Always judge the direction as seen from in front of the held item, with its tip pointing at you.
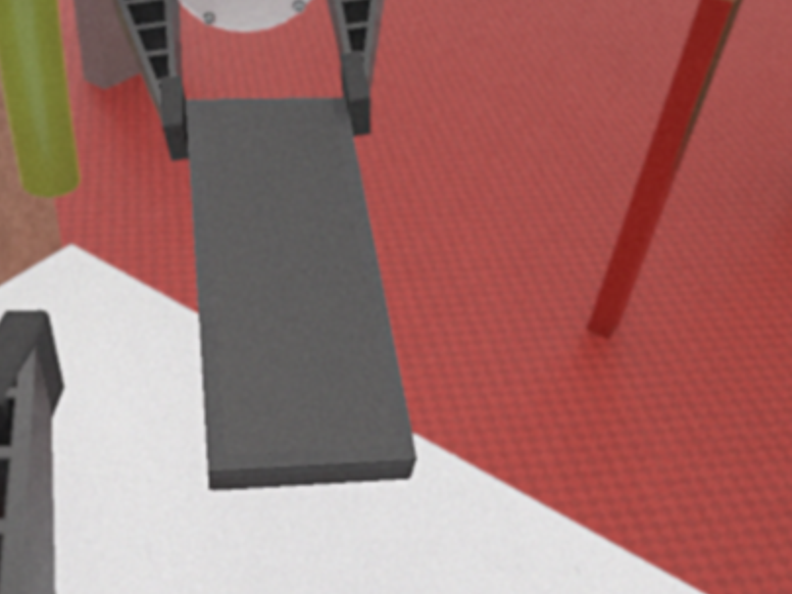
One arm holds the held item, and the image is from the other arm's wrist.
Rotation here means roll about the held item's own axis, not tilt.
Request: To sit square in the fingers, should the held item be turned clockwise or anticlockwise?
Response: Anticlockwise
